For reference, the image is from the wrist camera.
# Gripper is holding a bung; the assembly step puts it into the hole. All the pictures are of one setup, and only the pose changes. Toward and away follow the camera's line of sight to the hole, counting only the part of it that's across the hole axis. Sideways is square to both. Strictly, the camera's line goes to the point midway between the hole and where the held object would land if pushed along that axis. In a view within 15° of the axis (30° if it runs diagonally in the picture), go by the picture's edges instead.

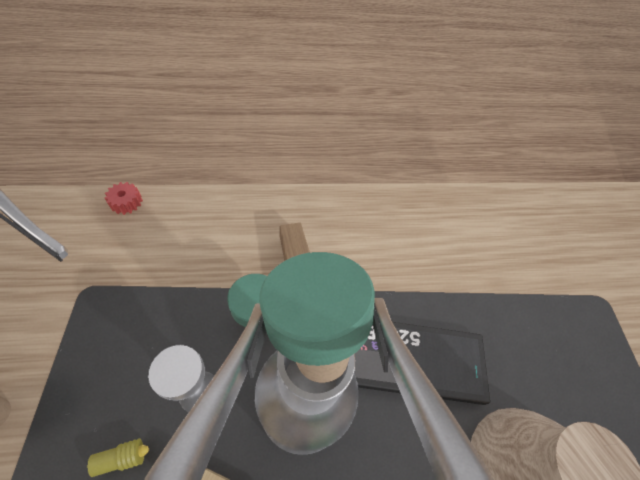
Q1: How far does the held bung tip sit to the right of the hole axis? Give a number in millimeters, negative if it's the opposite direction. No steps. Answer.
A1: 2

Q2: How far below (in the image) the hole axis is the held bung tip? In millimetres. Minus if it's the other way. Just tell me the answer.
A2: 2

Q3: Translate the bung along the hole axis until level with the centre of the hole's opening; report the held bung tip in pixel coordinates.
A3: (320, 363)

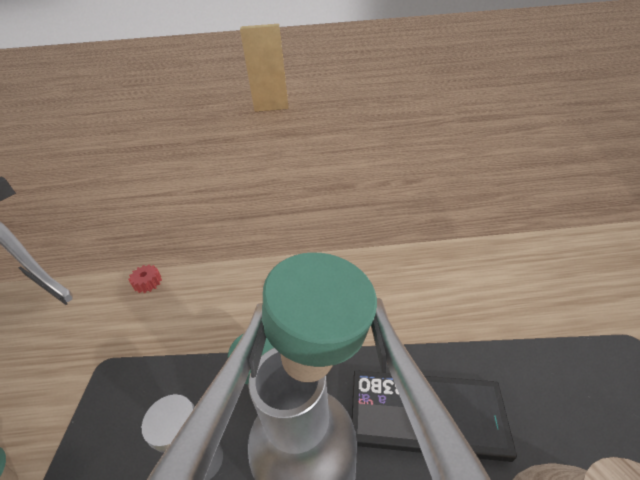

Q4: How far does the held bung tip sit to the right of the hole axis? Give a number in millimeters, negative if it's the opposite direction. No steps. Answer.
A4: 11

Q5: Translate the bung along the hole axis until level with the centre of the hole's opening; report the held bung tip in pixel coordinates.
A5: (309, 376)

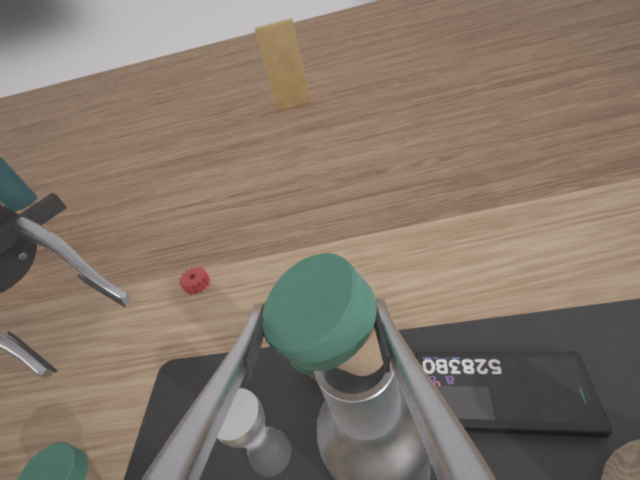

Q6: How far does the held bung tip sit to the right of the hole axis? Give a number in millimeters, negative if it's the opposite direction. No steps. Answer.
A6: 6

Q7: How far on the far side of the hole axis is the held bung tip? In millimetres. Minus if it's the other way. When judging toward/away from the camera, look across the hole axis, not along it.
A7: 1

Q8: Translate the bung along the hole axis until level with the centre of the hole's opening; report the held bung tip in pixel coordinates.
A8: (366, 356)

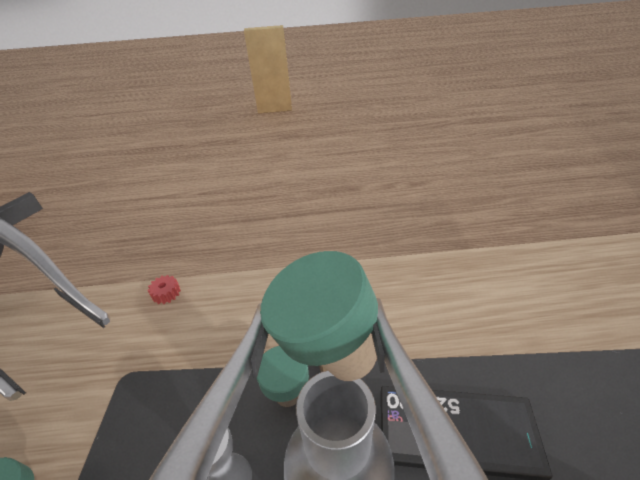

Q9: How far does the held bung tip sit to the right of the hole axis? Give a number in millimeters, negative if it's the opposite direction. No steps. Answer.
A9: 8

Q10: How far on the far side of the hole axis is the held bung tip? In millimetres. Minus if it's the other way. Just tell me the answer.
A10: 11

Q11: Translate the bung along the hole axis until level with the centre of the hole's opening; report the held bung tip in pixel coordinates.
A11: (351, 384)

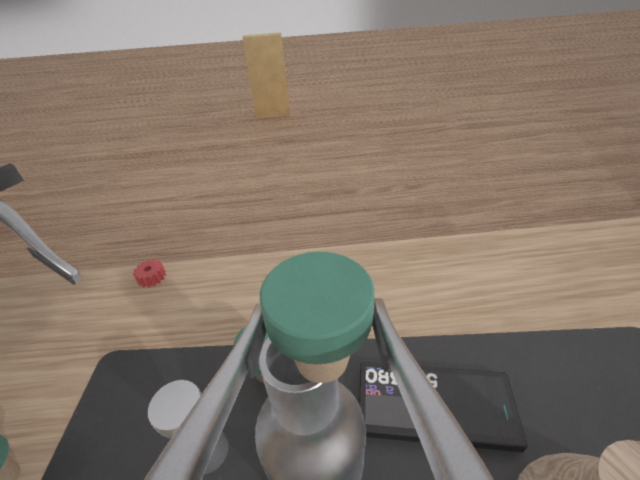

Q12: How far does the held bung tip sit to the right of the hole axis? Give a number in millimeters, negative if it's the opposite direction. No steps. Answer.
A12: 11

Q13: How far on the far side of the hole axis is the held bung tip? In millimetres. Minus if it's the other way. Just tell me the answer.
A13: -9

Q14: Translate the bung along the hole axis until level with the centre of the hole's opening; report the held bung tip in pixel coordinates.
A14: (322, 368)

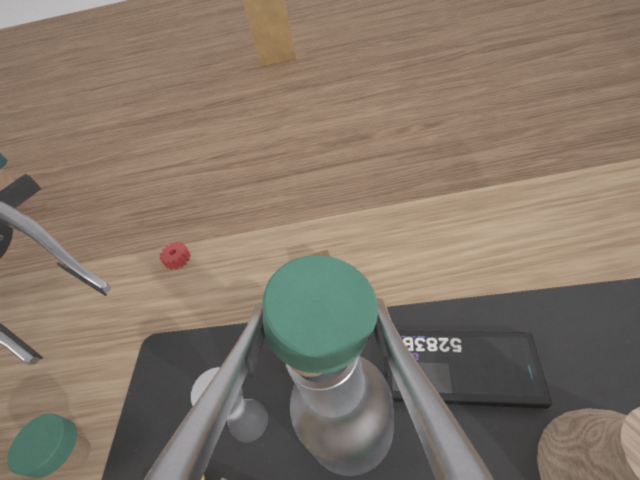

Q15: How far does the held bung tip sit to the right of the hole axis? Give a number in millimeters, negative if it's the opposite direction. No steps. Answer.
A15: -5

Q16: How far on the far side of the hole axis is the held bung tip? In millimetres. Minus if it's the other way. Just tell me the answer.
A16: -4

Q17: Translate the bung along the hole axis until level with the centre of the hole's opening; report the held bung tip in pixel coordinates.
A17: (315, 363)

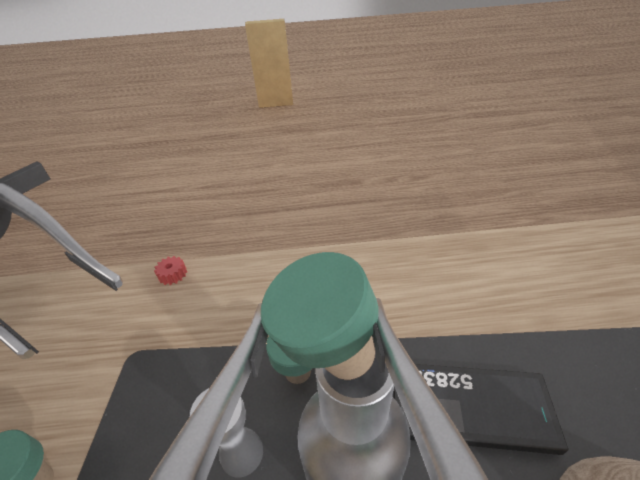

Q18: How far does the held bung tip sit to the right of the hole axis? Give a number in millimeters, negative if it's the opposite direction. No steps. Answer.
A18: -3

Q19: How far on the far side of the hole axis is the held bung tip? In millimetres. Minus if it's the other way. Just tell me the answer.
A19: 0

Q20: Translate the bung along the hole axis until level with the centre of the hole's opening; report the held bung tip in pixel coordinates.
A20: (349, 364)

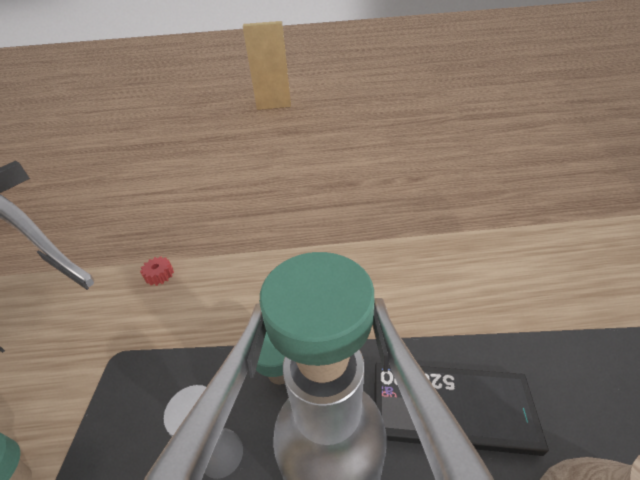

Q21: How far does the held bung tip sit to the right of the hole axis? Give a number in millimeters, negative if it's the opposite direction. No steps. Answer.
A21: 0

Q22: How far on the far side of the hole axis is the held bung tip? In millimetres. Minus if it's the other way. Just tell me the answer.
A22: 0

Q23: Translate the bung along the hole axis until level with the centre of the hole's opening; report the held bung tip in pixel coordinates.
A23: (323, 364)
